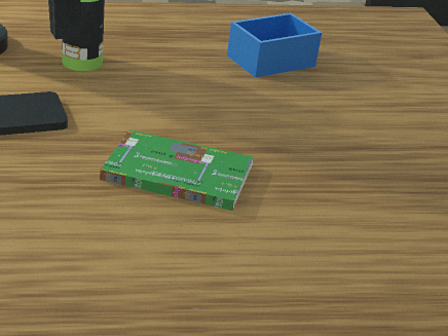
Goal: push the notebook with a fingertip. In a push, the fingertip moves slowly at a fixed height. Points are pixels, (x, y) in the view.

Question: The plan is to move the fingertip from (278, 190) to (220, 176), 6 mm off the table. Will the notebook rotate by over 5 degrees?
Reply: No.
